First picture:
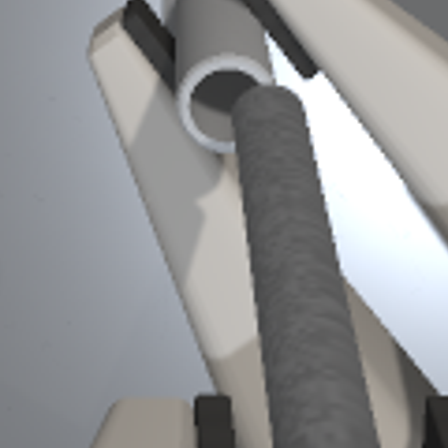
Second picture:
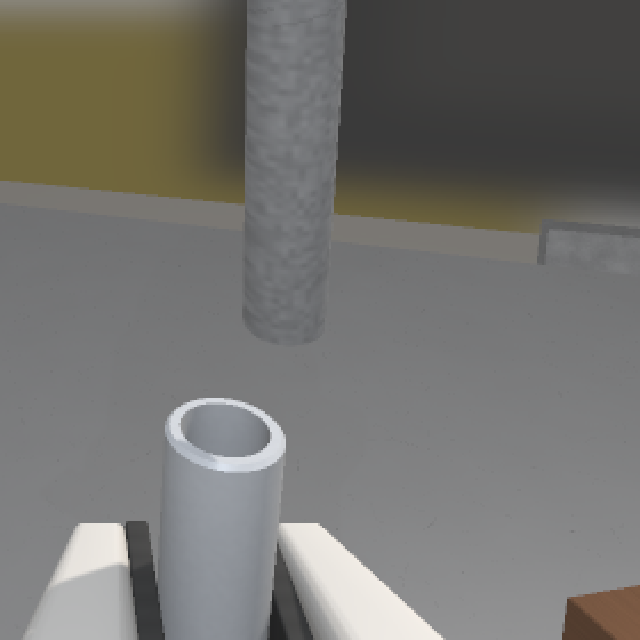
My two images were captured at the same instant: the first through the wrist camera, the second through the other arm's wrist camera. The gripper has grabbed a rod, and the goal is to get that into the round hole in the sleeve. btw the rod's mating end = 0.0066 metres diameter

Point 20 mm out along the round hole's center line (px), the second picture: (240, 204)
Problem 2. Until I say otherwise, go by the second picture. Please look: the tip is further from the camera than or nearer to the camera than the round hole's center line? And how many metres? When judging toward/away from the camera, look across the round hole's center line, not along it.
Further, 0.0017 m
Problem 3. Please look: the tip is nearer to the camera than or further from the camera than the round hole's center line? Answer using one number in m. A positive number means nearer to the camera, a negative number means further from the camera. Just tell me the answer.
-0.0017
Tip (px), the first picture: (268, 116)
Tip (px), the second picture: (283, 320)
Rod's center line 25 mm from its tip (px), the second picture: (295, 23)
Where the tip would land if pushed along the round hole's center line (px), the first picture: (260, 75)
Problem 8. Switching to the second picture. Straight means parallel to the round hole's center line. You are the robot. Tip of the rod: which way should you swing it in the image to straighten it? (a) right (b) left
b
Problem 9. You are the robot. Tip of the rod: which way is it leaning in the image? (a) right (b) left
a
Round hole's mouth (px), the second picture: (224, 428)
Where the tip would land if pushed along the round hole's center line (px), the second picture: (274, 425)
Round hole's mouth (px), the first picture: (228, 105)
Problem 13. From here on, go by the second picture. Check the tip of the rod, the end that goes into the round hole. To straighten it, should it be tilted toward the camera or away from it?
Toward the camera
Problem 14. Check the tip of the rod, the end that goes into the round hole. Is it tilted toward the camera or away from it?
Away from it
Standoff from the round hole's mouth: 0.0098 m
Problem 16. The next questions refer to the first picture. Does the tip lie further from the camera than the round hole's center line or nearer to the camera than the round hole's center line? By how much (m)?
Nearer, 0.0026 m
